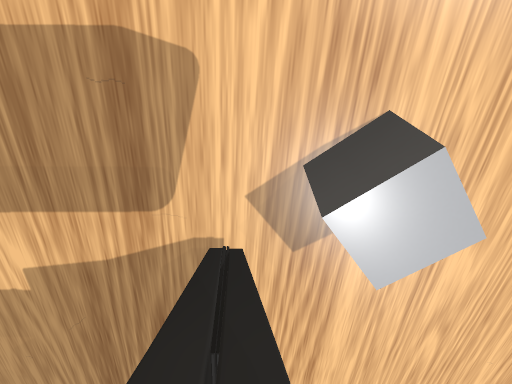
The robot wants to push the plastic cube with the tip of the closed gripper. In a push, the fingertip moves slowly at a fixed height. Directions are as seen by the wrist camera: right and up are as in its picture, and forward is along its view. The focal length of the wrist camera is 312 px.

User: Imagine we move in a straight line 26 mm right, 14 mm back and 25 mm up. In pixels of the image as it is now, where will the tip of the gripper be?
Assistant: [336, 172]

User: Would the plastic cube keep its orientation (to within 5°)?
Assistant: No

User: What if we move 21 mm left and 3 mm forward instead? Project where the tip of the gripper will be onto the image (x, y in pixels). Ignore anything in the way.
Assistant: [152, 268]
